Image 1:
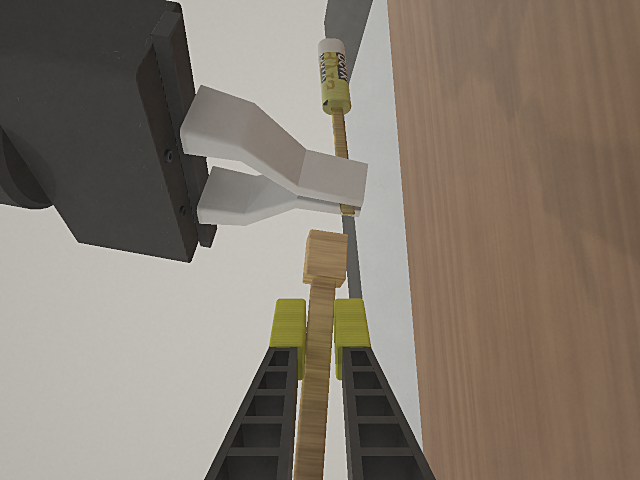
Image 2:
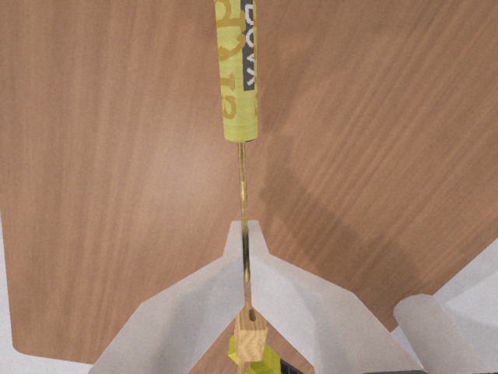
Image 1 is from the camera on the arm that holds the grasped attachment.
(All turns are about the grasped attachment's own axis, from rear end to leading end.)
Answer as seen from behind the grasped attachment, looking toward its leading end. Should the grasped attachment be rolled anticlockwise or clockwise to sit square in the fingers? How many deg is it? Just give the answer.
anticlockwise, 9.7°
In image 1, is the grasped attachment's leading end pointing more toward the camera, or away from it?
away
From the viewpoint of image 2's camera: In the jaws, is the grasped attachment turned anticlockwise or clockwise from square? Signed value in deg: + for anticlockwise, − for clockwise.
9.7
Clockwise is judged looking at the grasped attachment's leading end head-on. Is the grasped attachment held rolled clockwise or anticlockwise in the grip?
anticlockwise
